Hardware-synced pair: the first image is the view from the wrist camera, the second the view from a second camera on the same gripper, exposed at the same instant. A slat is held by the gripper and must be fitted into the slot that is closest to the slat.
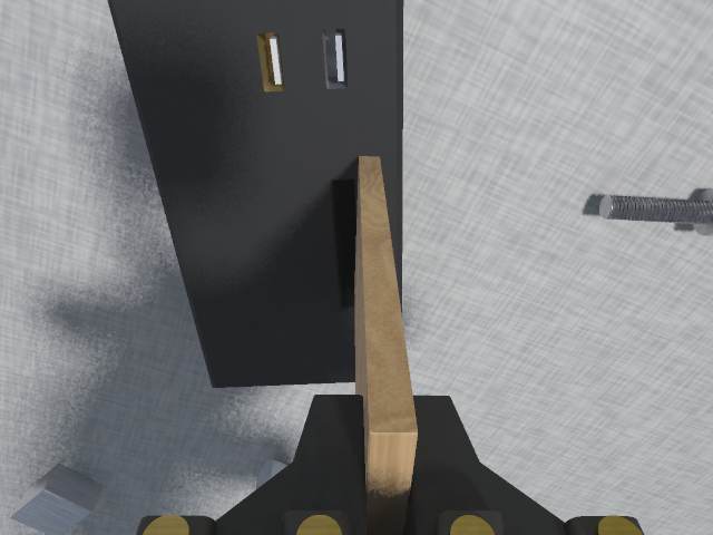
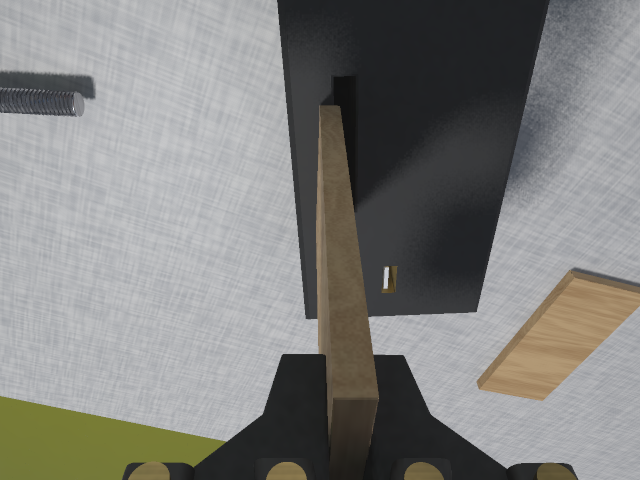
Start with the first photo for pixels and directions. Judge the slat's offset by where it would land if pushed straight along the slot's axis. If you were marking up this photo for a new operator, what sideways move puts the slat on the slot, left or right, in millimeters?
Left, 5.2 mm
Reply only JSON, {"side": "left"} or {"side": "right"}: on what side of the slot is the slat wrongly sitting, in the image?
{"side": "right"}
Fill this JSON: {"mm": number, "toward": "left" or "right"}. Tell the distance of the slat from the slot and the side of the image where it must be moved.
{"mm": 5.2, "toward": "left"}
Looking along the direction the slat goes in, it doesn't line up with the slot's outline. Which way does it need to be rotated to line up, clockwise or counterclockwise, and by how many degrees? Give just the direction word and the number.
counterclockwise 4
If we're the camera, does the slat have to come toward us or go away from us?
away from us
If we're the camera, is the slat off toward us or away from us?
toward us
